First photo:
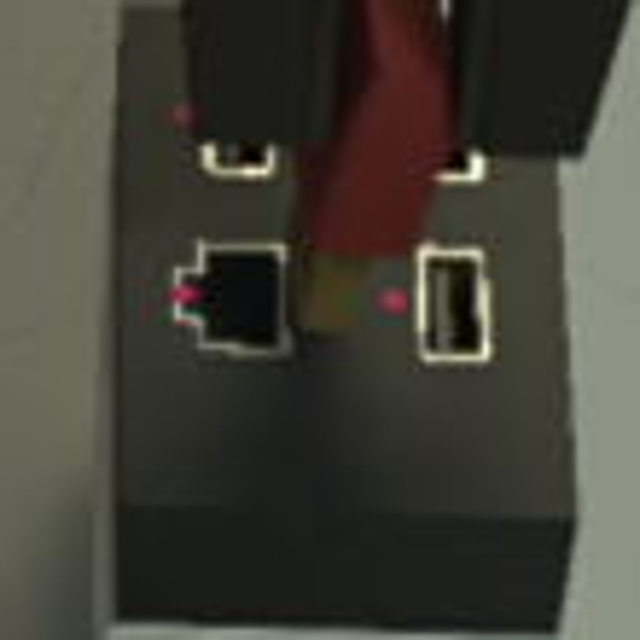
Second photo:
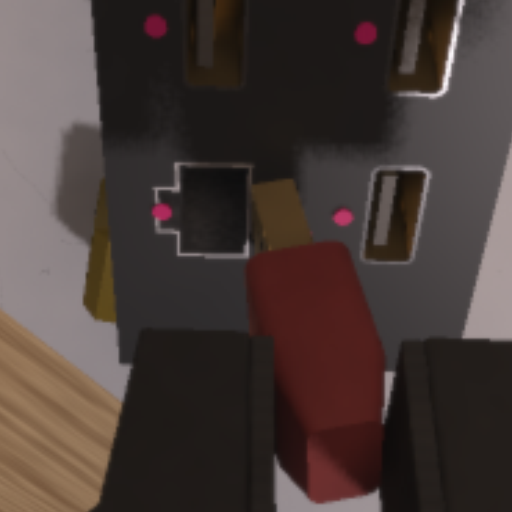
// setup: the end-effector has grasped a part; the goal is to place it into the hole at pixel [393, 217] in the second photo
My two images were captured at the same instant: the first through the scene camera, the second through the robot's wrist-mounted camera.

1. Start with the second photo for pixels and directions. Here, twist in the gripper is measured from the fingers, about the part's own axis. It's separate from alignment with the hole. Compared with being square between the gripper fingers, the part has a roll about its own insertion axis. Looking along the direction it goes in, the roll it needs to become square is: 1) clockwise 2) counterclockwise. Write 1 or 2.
1
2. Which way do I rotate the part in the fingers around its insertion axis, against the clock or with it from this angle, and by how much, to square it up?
With the clock, 5.9°
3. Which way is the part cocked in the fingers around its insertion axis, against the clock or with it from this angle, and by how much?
Against the clock, 5.9°
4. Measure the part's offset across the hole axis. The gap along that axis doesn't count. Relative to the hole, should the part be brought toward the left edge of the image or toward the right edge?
It should be brought toward the right edge.
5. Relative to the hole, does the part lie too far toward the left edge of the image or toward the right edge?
It lies too far toward the left edge.
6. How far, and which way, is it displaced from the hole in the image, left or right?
12.6 mm left
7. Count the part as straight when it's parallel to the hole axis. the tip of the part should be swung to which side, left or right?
right
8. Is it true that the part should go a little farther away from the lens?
Yes
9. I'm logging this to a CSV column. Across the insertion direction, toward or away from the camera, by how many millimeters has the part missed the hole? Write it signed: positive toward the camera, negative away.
2.0
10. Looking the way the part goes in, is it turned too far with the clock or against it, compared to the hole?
Against it
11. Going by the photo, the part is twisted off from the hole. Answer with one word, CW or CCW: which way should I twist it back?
CW
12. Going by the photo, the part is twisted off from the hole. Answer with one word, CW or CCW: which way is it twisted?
CCW
